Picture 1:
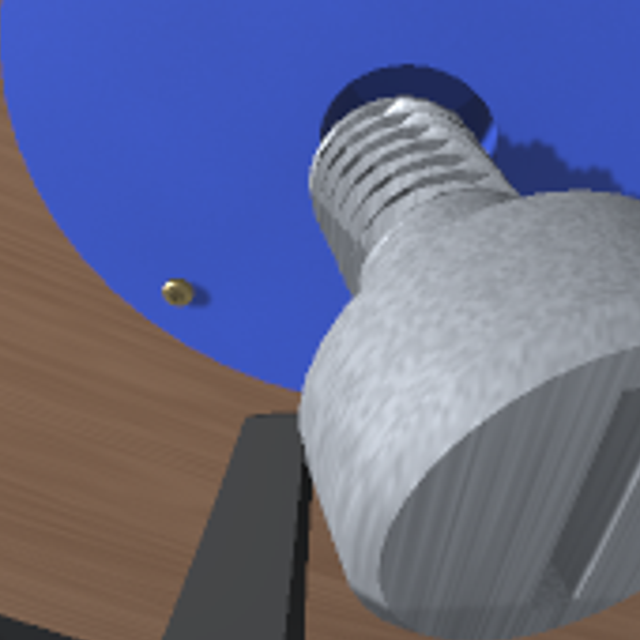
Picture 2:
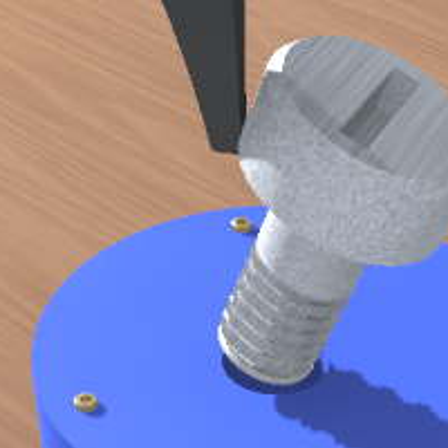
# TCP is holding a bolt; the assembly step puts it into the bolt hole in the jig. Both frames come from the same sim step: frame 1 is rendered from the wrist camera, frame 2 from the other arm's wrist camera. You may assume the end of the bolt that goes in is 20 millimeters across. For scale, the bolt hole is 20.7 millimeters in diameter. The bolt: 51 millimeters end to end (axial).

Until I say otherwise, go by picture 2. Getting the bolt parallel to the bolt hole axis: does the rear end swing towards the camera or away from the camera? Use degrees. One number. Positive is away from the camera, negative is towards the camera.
4

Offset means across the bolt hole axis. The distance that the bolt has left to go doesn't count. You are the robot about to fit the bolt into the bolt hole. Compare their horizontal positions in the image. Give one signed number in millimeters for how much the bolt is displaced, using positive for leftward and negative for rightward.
+2.2 mm

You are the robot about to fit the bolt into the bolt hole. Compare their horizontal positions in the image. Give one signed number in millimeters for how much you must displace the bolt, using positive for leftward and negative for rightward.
-2.2 mm

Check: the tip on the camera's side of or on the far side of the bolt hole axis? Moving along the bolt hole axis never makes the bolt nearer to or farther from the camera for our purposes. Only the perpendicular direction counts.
Camera's side

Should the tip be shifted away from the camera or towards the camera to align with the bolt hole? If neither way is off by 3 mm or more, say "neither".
neither
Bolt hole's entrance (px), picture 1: [408, 144]
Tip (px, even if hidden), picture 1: [390, 170]
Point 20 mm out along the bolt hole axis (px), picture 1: [400, 246]
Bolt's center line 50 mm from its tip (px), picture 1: [590, 504]
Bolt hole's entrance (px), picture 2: [275, 360]
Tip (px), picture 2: [264, 349]
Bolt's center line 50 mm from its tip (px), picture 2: [379, 111]
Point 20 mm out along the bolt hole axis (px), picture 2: [279, 266]
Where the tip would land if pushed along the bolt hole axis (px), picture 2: [263, 363]
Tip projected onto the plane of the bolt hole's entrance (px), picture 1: [392, 155]

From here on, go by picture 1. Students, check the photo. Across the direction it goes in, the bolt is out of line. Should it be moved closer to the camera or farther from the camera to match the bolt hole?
Closer
